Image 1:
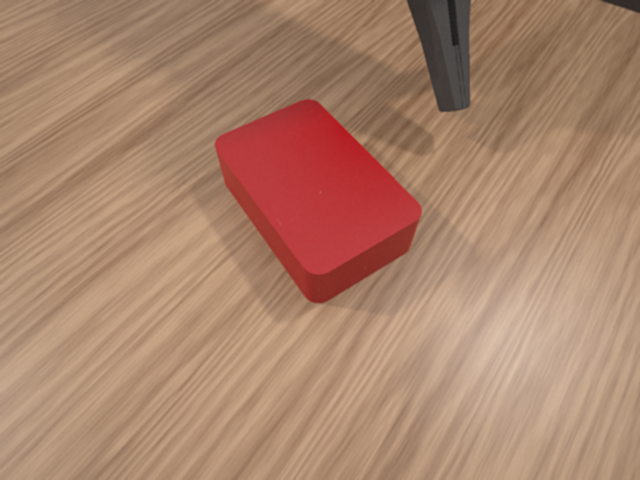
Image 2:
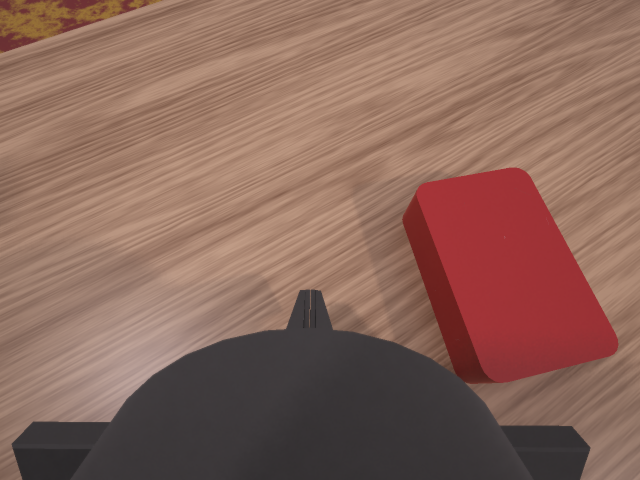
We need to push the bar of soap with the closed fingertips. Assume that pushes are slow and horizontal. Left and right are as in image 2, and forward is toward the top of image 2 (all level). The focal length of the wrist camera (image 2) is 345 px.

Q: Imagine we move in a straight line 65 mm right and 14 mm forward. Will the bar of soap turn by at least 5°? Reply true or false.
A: false
